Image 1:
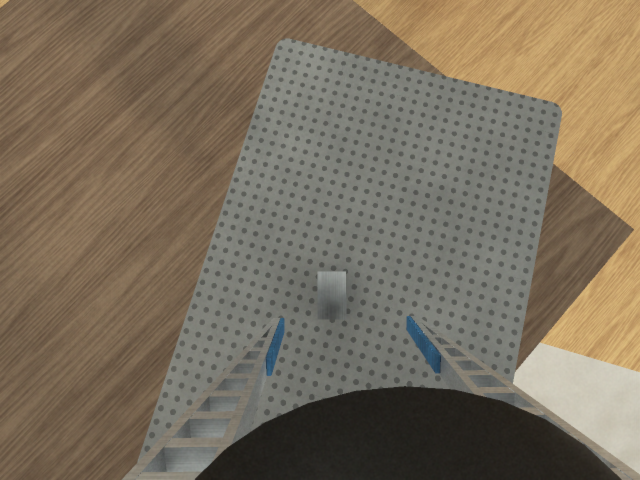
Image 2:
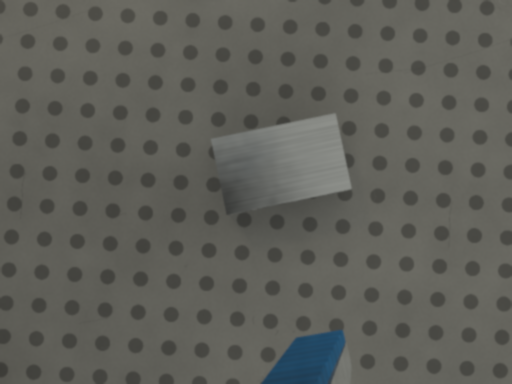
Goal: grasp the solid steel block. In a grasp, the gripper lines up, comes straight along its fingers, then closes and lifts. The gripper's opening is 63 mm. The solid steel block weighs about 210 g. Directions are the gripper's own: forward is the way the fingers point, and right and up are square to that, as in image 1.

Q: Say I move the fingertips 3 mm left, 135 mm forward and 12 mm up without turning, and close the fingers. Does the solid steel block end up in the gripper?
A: No

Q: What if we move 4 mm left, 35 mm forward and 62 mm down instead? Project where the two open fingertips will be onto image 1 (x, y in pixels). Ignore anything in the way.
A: (288, 391) and (383, 390)

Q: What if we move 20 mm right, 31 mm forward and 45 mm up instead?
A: (321, 231) and (425, 229)

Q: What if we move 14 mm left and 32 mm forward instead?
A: (268, 303) and (368, 301)

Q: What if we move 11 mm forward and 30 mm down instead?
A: (289, 366) and (399, 364)

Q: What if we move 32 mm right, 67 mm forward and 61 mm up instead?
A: (338, 204) and (425, 202)

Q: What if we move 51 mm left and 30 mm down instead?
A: (190, 379) and (308, 377)

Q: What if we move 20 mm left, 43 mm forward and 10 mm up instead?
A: (262, 283) and (357, 281)

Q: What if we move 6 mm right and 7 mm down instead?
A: (297, 337) and (418, 335)
